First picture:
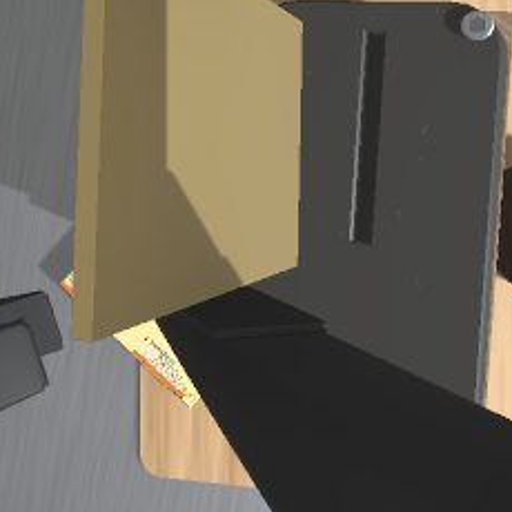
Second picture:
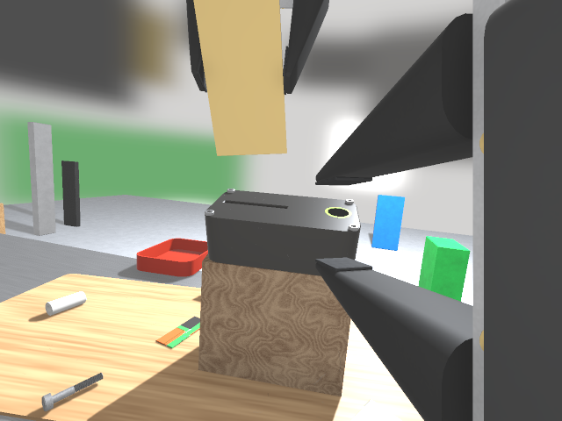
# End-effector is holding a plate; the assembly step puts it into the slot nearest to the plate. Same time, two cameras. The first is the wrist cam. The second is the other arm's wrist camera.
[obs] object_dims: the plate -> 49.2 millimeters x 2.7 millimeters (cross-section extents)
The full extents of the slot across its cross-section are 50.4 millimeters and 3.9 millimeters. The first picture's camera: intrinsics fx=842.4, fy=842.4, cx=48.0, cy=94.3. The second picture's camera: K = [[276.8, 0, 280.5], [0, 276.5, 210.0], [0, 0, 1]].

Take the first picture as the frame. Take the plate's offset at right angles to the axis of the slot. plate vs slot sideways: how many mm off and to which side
7.4 mm, left
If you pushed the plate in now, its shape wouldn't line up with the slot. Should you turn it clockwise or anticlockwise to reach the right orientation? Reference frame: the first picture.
Turn it clockwise.
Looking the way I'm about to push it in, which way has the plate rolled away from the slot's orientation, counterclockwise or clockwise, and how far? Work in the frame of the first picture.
Counterclockwise, 3.7°.
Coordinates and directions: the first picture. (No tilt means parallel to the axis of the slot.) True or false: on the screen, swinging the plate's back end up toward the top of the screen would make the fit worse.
True
